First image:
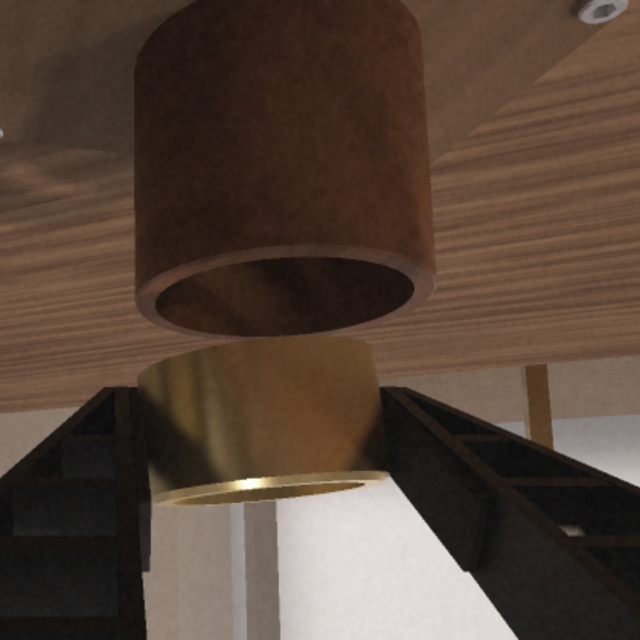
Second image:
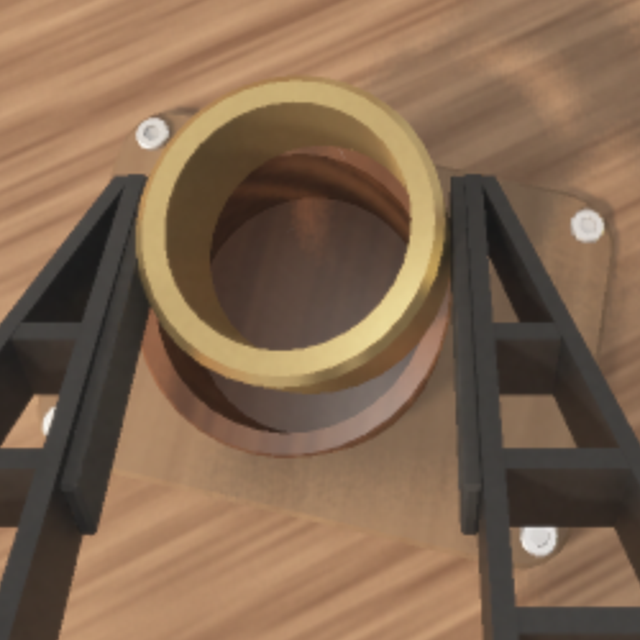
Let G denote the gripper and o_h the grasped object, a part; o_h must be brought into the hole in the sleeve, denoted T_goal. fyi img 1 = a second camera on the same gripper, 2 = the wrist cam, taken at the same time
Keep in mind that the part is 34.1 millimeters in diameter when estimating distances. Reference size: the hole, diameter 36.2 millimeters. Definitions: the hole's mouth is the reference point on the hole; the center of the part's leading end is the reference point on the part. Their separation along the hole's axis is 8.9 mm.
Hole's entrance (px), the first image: (280, 302)
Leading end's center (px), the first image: (252, 368)
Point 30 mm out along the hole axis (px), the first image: (287, 511)
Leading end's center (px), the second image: (316, 250)
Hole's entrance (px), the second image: (293, 287)
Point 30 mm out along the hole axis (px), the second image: (262, 247)
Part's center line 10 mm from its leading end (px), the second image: (301, 235)
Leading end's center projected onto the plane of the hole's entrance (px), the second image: (322, 261)
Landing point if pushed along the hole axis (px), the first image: (251, 309)

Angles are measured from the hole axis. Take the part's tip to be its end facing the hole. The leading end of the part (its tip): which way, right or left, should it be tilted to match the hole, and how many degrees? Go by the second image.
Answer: Left, 5°

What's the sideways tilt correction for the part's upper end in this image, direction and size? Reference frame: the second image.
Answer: Right, 5°

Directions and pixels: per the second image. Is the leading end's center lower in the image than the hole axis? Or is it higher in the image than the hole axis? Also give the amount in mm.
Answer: Higher, 3.3 mm

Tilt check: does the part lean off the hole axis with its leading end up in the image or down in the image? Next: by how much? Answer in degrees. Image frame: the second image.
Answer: 0°

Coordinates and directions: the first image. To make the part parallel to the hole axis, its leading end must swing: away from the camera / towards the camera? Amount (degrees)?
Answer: Away, 1°
